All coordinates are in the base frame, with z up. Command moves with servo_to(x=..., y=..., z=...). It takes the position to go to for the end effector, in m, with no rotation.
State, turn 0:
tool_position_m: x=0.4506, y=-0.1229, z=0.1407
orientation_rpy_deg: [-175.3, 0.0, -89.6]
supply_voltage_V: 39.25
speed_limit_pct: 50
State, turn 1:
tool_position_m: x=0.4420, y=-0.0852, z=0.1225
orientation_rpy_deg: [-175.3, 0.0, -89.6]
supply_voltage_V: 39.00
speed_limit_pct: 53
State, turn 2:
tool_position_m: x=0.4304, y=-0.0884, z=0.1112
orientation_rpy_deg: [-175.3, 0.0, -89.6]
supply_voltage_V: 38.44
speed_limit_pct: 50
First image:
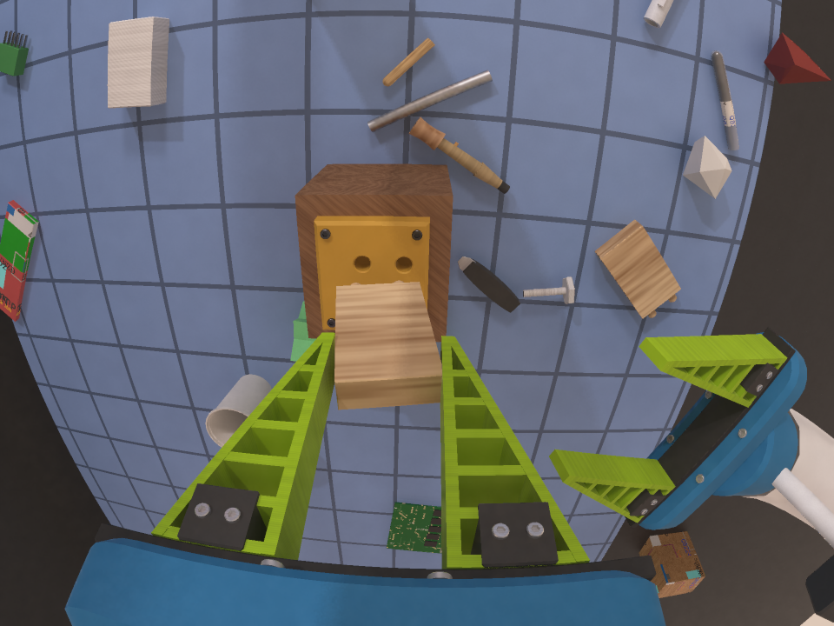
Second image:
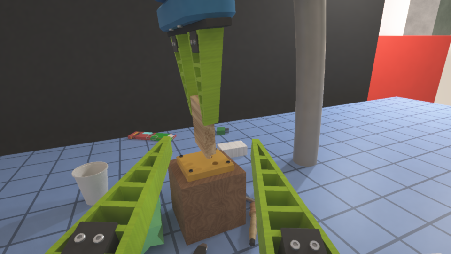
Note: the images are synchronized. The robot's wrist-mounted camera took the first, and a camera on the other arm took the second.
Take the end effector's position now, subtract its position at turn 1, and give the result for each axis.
x=-0.0116, y=-0.0032, z=-0.0113
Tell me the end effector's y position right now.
-0.0884
